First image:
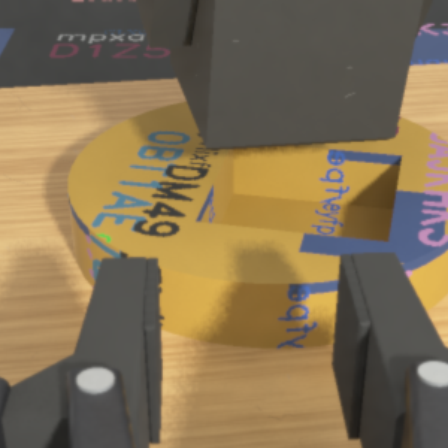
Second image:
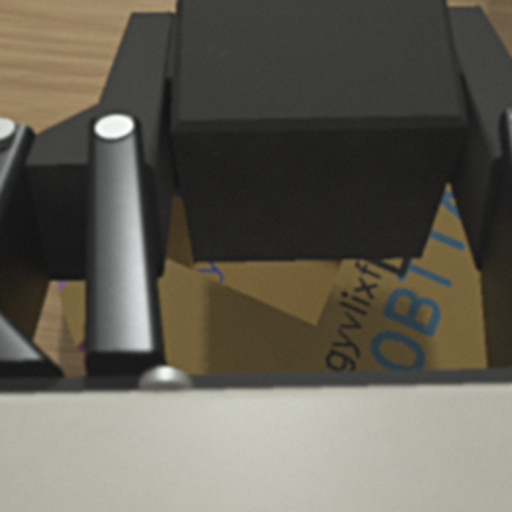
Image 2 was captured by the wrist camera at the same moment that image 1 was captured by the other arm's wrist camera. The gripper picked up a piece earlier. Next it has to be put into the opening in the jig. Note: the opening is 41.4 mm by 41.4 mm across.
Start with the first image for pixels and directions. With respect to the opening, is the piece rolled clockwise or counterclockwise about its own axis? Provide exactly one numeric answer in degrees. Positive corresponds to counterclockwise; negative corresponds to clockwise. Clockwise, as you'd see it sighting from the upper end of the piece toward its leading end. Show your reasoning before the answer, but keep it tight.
Across its leading end, its midline runs from (191, 106) to (357, 98)
Matched to the opening, that would run from (192, 89) to (361, 116)
So it's rolled about 25° counterclockwise
Final answer: 25

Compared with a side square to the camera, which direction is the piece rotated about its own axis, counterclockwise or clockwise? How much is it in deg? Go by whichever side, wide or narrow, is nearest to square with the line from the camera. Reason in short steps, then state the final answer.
Across its leading end, its midline runs from (191, 106) to (357, 98)
Square to the camera, that would run from (190, 94) to (362, 111)
So it's rolled about 18° counterclockwise
Final answer: counterclockwise, 18°

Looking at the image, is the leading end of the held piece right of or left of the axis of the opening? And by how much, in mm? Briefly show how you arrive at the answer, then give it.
Leading end at (276, 102), opening at (304, 186)
Gap along the axis ≈ 19.8 mm
Pushed straight in, it lands at (273, 185)
Its miss has a component of 31.2 px left
Scale that way ≈ 4.38 px/mm
Offset = 31.2 / 4.38 = 7.1 mm
Final answer: left, 7.1 mm

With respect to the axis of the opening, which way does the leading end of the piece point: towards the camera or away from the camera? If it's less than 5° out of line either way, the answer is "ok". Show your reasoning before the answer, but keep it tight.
Leading end at (276, 102)
20 mm back along its center line: (286, 11)
If it were straight, that would be at (279, 9)
The difference has a component of 1.9 px towards the camera
At about 1.6 px/mm, that's 1.9 / 1.6 = 1.2 mm
Its upper end leans asin(1.2 / 20) = 3° that way, so its leading end points away from the camera
Final answer: ok
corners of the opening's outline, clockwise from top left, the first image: (233, 140), (402, 155), (388, 242), (195, 221)
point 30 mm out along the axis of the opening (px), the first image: (311, 58)
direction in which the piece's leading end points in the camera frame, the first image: [-0.05, 0.75, 0.66]
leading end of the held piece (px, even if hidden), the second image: (302, 164)
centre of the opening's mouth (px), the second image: (261, 193)
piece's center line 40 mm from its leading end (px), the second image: (310, 35)
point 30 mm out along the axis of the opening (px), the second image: (269, 127)
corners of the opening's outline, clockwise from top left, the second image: (213, 78), (389, 150), (315, 325), (125, 239)
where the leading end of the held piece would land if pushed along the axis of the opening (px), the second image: (294, 204)
